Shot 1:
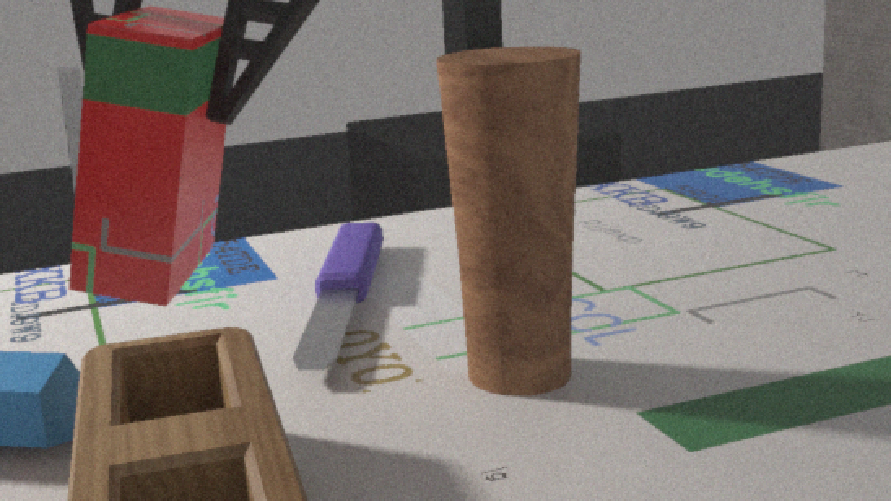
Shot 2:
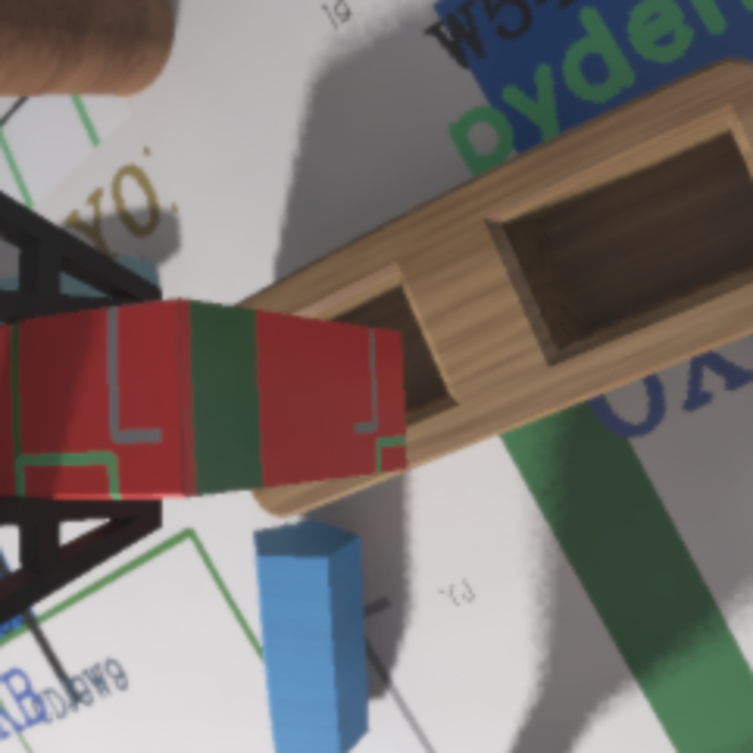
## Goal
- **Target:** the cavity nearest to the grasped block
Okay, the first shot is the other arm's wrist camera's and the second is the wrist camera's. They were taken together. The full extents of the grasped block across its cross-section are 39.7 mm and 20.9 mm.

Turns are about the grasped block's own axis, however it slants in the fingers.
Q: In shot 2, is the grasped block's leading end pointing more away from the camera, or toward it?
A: Away

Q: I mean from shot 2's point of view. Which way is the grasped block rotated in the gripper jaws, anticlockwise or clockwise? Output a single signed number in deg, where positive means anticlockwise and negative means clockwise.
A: 3

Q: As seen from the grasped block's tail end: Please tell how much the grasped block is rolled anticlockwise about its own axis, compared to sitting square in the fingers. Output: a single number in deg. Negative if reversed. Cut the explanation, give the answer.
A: 3
